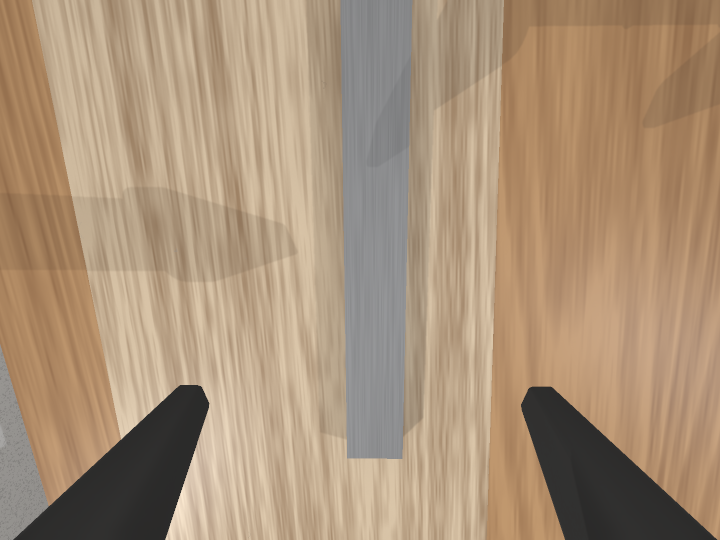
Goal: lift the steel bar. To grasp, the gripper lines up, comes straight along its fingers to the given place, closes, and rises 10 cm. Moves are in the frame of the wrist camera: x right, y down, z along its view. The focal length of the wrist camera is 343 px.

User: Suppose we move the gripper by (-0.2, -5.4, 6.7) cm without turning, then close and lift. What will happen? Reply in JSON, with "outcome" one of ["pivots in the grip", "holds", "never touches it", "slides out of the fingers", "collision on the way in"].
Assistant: {"outcome": "holds"}

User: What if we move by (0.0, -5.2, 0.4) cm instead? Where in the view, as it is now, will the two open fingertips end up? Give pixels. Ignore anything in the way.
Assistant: (211, 228) and (518, 228)

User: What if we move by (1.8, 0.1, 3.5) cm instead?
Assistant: (288, 365) and (527, 366)
